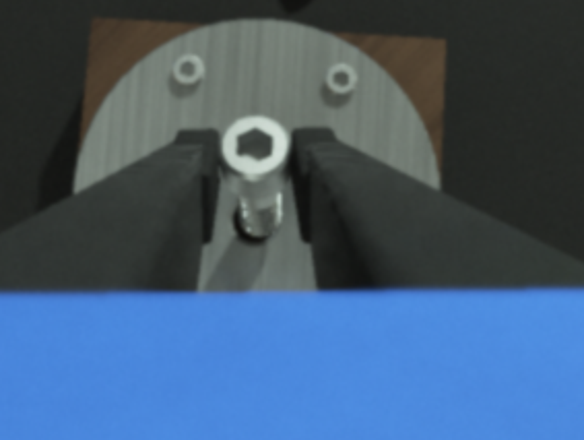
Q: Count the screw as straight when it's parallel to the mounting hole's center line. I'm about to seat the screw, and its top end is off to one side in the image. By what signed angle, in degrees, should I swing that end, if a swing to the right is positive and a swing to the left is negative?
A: 2°
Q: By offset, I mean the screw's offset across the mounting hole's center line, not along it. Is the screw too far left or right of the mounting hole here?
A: right
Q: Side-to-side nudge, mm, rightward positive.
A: -1.2 mm
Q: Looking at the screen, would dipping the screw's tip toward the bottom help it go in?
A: No
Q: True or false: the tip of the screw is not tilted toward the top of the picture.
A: True
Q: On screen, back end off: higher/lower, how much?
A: Higher, 20°
